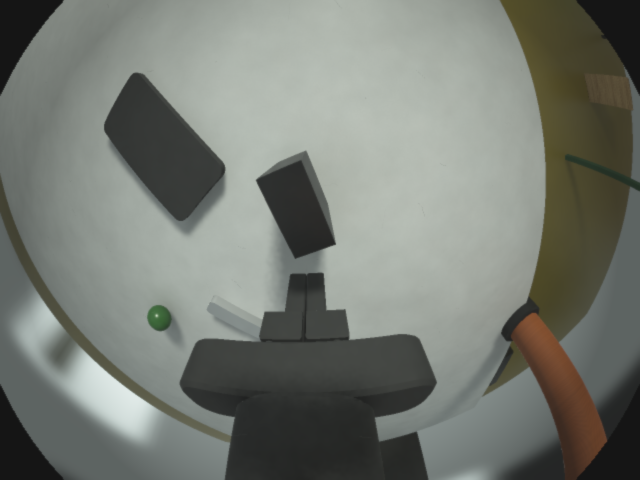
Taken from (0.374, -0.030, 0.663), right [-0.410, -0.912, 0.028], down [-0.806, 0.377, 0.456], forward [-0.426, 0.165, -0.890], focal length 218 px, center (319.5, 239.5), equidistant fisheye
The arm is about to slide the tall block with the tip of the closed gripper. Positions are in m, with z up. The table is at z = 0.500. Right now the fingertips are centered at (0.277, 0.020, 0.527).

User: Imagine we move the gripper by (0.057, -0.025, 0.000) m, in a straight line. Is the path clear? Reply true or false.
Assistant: false

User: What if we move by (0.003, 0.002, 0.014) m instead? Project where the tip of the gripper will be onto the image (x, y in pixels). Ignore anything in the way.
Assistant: (303, 294)

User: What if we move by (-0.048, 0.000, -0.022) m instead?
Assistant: (329, 303)
